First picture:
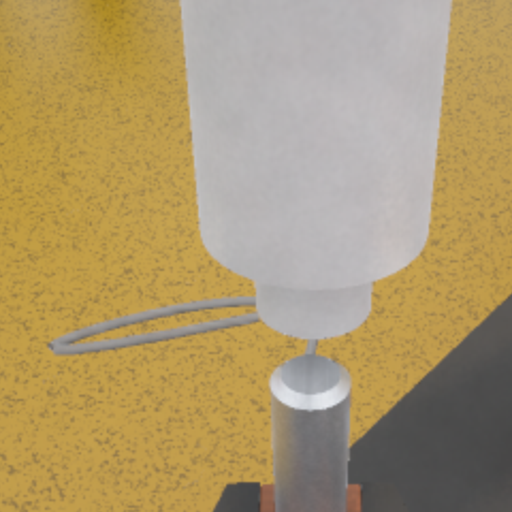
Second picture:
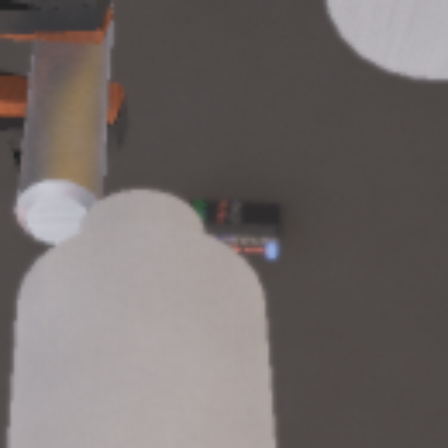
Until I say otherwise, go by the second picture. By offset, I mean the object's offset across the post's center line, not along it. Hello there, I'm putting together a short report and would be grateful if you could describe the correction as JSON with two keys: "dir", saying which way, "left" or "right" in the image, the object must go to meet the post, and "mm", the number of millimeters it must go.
{"dir": "left", "mm": 8.8}

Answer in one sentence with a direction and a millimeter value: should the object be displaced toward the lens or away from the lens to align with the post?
It should be displaced 1.2 mm away from the lens.
